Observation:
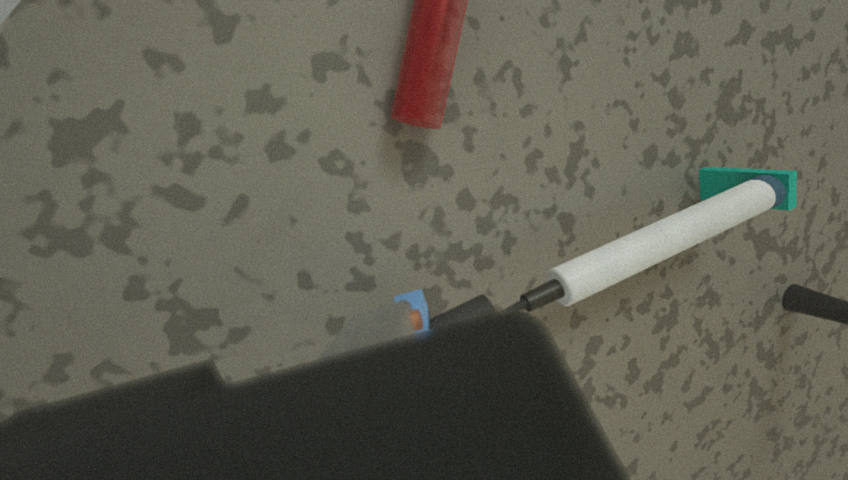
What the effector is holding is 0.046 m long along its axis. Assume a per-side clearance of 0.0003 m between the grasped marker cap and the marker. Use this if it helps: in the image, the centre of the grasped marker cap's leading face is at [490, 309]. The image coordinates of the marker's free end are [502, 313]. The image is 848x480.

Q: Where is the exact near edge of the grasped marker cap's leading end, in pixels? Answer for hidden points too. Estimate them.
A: [494, 307]

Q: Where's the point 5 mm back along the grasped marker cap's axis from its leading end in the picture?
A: [476, 316]

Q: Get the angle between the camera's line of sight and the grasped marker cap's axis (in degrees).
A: 74.8

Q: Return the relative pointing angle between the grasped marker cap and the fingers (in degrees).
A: 72.3

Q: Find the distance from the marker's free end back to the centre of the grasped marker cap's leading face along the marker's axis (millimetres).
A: 4

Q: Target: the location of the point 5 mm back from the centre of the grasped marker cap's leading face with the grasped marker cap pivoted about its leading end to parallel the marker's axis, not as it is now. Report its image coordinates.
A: [476, 315]

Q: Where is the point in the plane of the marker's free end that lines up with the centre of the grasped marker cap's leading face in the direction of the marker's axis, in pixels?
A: [500, 305]

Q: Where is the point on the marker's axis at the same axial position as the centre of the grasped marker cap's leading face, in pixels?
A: [492, 318]

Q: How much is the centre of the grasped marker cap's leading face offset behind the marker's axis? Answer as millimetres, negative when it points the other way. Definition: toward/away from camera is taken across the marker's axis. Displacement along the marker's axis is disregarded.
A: -1

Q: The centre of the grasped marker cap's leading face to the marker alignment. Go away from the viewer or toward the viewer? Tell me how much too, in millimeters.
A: 1 mm away

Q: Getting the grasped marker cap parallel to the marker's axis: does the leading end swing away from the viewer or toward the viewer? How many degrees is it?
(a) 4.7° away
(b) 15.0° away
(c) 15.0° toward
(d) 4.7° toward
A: a
